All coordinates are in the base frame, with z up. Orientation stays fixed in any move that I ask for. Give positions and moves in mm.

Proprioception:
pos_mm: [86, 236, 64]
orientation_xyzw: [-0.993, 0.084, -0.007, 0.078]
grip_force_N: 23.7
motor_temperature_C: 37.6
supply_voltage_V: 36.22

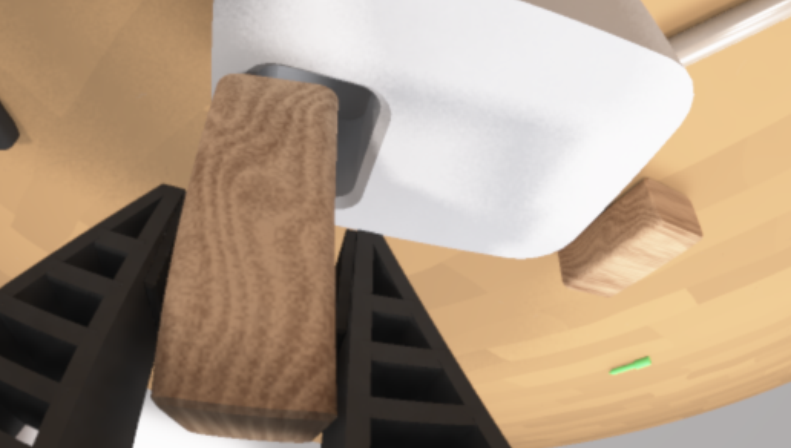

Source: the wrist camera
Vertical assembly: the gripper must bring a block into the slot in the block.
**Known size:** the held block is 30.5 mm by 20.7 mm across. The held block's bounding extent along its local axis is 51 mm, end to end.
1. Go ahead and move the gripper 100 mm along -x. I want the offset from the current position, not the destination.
[-100, 0, 0]
